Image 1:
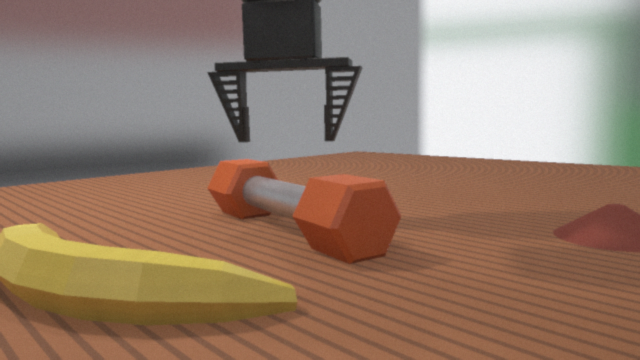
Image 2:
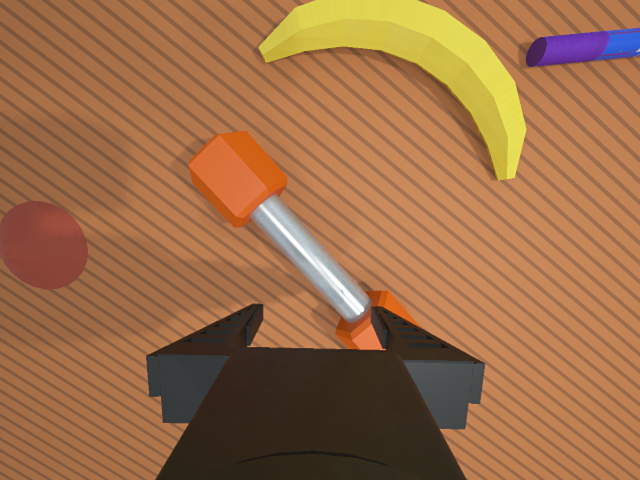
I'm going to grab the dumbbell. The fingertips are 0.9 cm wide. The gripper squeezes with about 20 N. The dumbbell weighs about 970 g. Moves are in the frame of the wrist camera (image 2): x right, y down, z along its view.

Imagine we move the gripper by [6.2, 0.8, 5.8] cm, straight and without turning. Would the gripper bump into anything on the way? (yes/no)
yes
